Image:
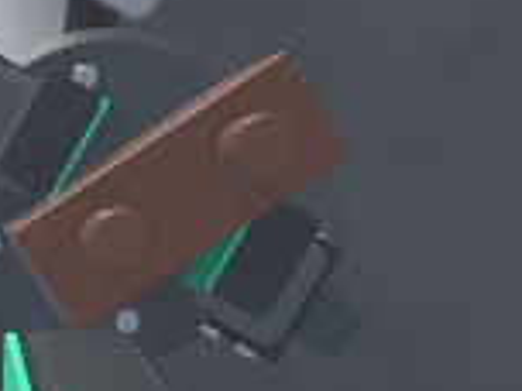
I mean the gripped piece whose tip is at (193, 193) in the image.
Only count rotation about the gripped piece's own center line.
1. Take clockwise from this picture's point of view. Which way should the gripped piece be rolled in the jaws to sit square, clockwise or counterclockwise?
Counterclockwise
